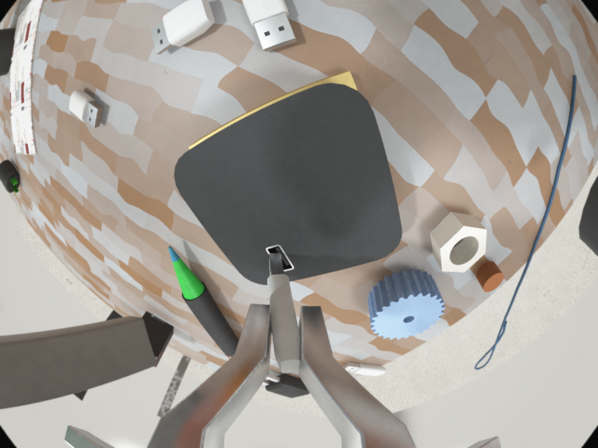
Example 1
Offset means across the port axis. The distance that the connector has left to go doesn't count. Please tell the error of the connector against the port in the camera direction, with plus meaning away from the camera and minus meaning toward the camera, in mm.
+2.7 mm

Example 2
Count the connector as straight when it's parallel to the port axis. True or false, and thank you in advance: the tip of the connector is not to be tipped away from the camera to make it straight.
True

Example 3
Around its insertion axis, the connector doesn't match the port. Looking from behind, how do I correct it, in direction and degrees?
Counter-clockwise by 27°

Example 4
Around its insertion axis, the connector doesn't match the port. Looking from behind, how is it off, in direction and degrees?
Clockwise by 27°

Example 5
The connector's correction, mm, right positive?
1.5 mm

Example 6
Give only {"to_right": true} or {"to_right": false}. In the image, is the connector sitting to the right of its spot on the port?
{"to_right": false}

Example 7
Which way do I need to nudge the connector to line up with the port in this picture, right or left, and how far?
Right, 1.5 mm

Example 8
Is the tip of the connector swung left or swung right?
It's swung left.

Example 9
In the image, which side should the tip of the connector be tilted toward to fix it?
Right
